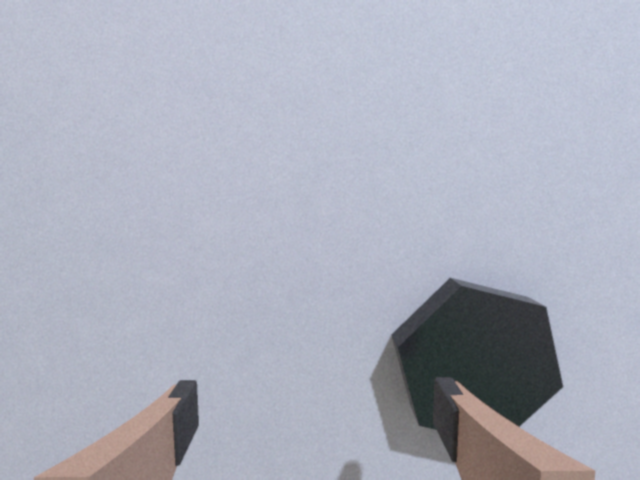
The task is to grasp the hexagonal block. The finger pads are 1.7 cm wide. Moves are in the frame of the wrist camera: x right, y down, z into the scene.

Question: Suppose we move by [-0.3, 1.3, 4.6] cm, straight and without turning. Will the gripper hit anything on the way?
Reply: Yes.

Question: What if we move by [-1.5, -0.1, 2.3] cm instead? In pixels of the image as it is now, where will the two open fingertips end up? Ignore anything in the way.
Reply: [179, 381] and [385, 379]

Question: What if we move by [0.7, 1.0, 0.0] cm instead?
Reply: [215, 428] and [450, 425]

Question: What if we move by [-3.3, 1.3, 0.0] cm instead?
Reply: [114, 437] and [349, 434]

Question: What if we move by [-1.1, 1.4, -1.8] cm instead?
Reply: [152, 464] and [416, 461]

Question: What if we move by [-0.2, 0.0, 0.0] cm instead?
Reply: [194, 403] and [428, 400]
